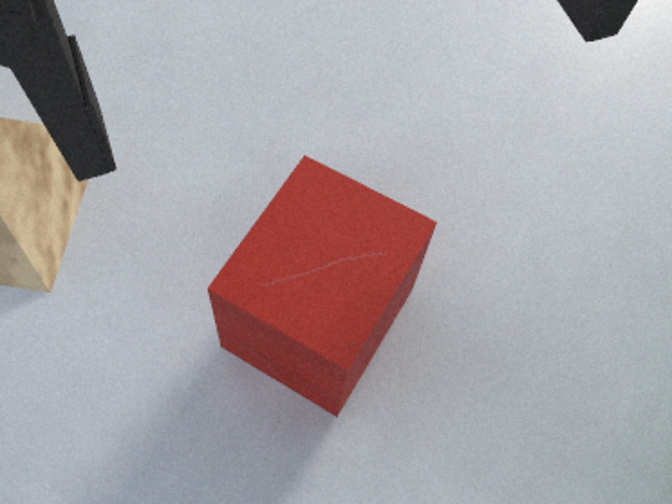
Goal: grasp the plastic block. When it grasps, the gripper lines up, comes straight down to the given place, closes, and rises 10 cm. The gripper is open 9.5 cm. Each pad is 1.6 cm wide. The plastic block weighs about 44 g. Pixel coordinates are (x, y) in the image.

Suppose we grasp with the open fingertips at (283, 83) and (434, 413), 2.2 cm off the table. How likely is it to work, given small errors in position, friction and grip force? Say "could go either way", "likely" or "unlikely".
could go either way
